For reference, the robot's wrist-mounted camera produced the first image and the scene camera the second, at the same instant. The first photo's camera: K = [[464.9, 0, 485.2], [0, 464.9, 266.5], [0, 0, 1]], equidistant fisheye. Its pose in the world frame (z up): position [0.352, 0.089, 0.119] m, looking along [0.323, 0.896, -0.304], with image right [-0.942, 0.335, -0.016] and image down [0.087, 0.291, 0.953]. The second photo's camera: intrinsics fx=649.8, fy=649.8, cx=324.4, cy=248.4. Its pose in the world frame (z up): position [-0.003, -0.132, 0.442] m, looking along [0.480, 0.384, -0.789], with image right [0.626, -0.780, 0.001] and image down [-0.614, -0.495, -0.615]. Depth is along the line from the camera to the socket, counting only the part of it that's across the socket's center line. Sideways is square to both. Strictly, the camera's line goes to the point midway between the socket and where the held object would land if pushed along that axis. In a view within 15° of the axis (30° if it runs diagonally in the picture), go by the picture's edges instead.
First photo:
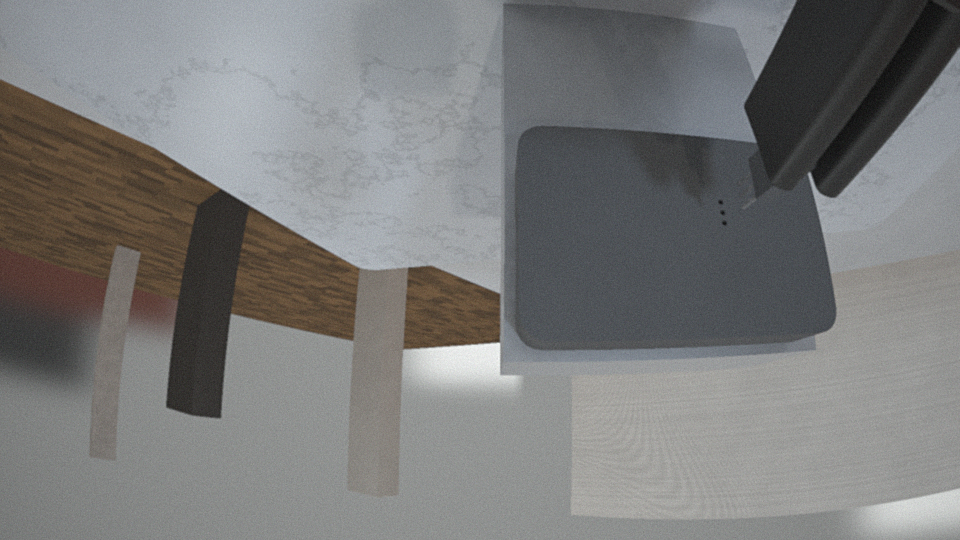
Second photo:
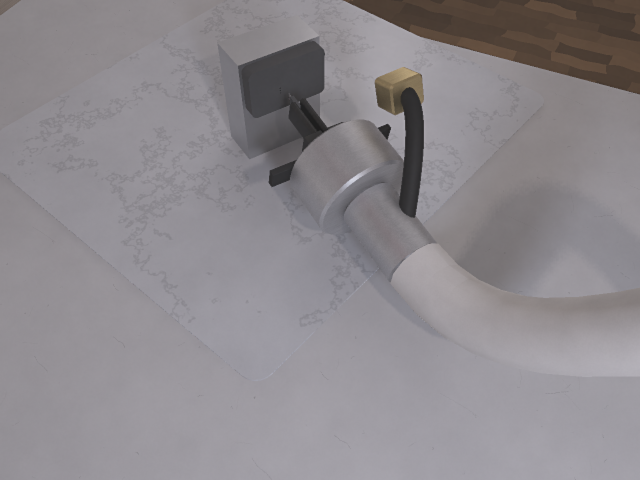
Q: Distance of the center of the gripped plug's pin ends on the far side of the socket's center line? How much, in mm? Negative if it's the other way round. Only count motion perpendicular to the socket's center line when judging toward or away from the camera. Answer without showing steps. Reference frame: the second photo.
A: -0.5
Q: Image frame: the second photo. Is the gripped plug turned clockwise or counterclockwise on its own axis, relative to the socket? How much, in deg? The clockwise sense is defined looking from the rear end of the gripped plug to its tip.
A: clockwise, 3°
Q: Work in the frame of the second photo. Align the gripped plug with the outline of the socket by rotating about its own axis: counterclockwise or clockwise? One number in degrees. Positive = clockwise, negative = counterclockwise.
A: -3
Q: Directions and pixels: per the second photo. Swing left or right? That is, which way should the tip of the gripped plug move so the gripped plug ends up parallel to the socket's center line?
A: left
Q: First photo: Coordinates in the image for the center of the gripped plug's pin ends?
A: [741, 195]
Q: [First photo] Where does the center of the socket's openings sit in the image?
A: [722, 212]
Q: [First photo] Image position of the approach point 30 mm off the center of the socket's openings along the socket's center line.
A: [793, 141]
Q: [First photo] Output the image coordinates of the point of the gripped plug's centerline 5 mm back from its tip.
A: [754, 184]
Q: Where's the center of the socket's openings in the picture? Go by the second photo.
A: [280, 90]
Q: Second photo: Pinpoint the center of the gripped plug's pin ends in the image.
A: [288, 95]
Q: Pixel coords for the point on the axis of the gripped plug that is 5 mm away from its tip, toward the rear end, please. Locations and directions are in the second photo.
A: [291, 99]
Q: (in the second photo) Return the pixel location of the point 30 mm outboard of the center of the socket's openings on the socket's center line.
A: [297, 109]
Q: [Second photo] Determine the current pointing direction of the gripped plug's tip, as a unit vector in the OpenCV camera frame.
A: [-0.44, -0.72, 0.54]
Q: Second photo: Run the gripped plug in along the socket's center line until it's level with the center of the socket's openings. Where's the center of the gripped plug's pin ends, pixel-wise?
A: [282, 88]
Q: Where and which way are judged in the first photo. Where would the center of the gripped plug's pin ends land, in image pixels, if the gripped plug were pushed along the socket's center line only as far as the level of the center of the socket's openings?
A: [717, 218]
